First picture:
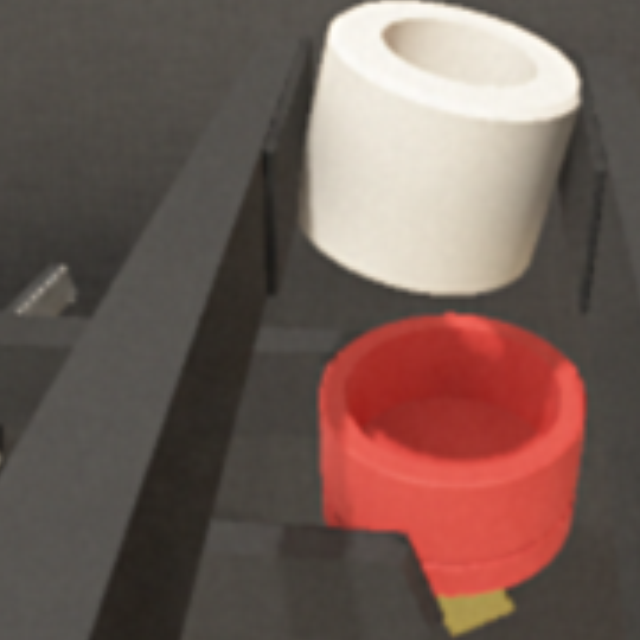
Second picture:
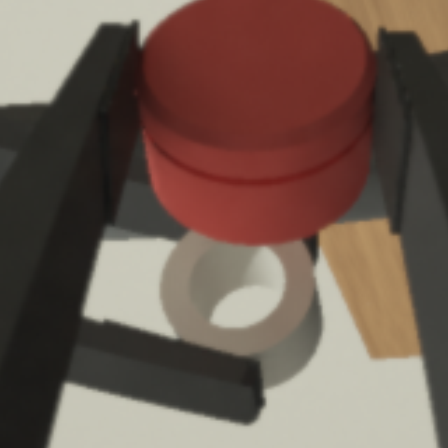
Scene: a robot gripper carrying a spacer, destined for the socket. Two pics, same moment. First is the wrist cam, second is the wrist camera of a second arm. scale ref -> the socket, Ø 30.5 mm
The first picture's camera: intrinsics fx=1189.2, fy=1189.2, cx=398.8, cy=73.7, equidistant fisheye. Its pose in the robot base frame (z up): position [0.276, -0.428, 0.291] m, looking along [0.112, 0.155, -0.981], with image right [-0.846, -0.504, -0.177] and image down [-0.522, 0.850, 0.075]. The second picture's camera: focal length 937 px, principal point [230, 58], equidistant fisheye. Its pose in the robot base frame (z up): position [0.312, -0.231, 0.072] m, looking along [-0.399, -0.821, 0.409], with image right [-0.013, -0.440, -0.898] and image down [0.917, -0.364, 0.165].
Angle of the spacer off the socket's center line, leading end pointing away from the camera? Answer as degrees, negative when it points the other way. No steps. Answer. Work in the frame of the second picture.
-10
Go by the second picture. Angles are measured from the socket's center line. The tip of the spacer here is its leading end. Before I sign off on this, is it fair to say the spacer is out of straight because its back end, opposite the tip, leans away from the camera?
Yes
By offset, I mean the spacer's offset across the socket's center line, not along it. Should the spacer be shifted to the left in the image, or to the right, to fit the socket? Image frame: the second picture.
It should be shifted to the right.
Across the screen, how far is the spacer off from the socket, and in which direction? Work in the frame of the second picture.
5.7 mm to the left
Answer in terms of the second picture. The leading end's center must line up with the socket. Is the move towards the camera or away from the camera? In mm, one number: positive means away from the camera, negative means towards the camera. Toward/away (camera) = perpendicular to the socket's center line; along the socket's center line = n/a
+4.0
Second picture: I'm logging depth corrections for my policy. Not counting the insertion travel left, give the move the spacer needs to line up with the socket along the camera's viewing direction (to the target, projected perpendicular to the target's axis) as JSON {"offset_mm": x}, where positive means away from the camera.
{"offset_mm": 4.0}
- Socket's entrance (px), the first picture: [453, 392]
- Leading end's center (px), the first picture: [413, 222]
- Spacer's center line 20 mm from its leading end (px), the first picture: [452, 76]
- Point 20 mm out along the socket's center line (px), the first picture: [458, 275]
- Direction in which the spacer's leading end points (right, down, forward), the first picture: [-0.22, 0.89, 0.39]
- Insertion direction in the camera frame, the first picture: [-0.01, 0.91, 0.42]
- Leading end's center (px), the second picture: [236, 282]
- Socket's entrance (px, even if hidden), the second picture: [259, 159]
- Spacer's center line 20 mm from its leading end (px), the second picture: [250, 320]
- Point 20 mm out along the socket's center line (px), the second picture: [263, 231]
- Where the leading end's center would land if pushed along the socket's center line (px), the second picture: [227, 179]
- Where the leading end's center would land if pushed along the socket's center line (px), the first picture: [410, 408]
